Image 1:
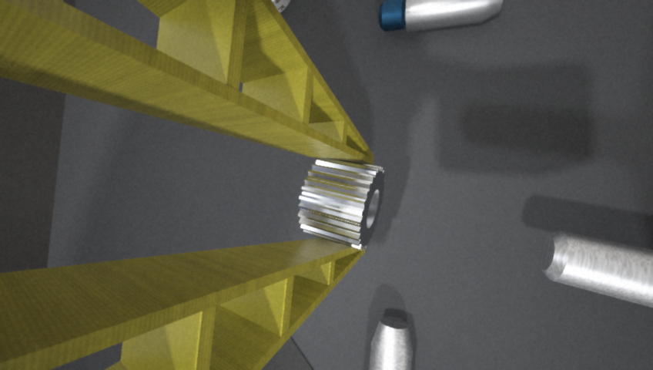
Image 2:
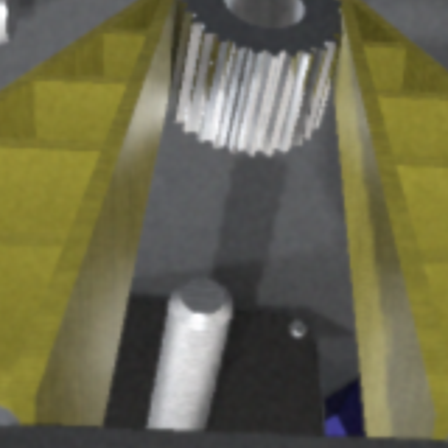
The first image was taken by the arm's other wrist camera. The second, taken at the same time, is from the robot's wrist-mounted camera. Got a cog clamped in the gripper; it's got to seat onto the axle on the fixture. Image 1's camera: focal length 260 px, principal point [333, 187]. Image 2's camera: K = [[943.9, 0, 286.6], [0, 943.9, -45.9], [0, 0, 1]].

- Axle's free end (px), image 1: [546, 253]
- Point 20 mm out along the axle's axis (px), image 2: [216, 229]
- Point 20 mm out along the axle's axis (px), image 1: [464, 233]
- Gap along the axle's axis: 4.90 cm
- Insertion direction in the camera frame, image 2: [-0.18, 0.85, 0.50]
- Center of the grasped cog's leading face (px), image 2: [243, 98]
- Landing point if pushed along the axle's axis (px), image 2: [207, 275]
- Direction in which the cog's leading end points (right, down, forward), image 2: [-0.19, 0.84, 0.51]
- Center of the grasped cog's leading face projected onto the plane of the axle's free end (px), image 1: [538, 247]
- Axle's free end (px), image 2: [202, 296]
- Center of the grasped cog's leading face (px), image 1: [373, 208]
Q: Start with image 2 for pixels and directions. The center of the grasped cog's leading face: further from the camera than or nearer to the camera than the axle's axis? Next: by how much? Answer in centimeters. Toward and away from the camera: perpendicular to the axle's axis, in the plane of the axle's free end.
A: Further, 0.57 cm
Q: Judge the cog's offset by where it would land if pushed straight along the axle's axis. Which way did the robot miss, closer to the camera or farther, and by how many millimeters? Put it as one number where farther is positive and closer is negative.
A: +5.7 mm
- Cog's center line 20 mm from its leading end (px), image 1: [322, 196]
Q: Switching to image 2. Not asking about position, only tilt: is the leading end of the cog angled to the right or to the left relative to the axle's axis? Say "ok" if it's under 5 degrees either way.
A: ok
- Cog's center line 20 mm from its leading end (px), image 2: [262, 11]
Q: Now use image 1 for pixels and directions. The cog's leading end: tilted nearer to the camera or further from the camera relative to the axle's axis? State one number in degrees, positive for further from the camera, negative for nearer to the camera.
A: 0
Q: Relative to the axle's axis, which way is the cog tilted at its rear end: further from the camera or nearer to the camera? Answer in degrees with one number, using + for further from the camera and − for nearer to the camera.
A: 0
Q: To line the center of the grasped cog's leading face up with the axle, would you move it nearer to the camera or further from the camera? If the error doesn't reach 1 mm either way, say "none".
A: Nearer
